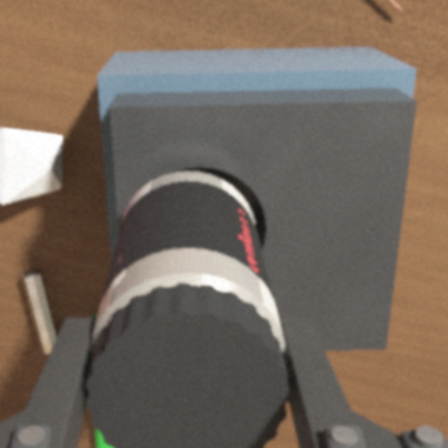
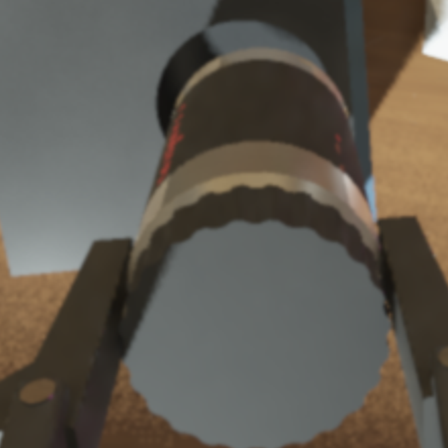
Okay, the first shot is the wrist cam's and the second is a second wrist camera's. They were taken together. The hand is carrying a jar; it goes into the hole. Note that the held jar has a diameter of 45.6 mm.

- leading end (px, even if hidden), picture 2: (260, 129)
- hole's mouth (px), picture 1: (199, 230)
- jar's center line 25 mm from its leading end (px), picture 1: (187, 266)
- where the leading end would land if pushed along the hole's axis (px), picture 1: (187, 222)

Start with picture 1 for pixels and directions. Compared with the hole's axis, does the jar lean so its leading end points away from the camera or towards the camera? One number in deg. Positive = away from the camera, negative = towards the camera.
0
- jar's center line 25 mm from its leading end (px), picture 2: (259, 171)
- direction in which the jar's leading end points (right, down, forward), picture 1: [0.00, -0.39, 0.92]
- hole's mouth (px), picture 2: (244, 105)
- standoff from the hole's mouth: 9.3 mm
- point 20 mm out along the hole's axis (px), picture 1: (200, 255)

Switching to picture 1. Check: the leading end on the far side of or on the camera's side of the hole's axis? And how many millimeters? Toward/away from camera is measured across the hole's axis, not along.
3.3 mm to the camera's side

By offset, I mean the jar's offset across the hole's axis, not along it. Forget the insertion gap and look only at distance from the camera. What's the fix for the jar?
Move it away from the camera.
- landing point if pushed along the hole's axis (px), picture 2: (261, 115)
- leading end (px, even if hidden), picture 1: (187, 233)
